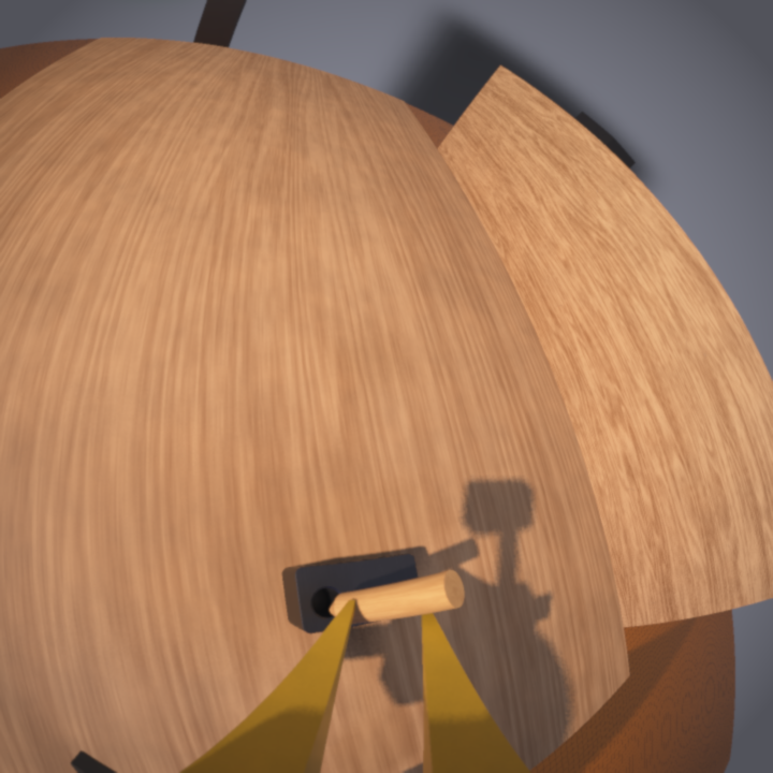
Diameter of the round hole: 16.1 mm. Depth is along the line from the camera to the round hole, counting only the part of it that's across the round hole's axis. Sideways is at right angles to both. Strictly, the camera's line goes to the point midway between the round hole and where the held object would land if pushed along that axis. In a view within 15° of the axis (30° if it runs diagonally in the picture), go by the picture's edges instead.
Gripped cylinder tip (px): x=332, y=610
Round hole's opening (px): x=328, y=603
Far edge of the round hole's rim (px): x=342, y=606
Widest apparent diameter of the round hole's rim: 30 px
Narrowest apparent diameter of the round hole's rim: 30 px
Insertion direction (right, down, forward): [-0.47, 0.45, 0.76]
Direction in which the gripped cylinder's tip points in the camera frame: [-0.78, 0.46, 0.43]
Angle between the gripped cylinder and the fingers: 69 deg
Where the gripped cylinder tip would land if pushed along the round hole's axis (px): x=323, y=607

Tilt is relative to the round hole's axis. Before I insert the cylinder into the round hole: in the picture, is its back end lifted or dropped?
Lifted

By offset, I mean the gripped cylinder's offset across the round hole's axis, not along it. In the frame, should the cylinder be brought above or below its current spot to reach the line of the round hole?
Above

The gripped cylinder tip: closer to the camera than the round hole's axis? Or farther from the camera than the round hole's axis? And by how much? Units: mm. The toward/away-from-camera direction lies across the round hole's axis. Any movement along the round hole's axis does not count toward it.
Closer, 1.9 mm

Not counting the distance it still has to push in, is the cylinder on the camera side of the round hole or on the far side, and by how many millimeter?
On the camera side, 1.9 mm.

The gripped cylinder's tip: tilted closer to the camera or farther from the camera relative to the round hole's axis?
Closer

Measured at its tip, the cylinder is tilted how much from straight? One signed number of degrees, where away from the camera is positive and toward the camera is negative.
-22°
